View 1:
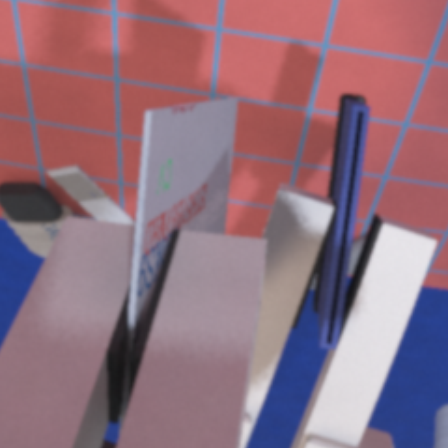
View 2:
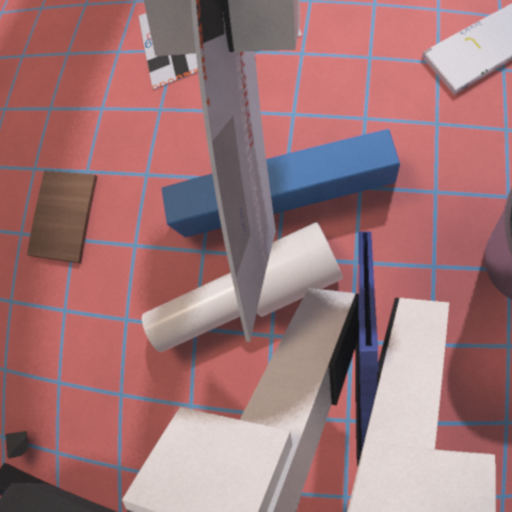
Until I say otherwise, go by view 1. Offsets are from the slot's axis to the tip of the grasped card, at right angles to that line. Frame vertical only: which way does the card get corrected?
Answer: Toward the bottom

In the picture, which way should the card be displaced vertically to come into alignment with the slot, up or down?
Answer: Down

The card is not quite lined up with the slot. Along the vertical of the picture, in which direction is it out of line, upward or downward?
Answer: Upward

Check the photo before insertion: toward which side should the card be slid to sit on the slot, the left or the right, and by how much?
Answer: The right, 27.3 mm

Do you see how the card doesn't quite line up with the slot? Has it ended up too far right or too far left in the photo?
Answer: It's ended up too far left.

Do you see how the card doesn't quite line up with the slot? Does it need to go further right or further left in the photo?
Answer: It needs to go further right.

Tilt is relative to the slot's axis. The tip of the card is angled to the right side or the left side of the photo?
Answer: It is angled to the right side.

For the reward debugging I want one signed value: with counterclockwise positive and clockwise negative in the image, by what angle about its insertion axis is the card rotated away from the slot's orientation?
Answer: 1.6°

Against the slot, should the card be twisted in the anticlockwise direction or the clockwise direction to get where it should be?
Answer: clockwise
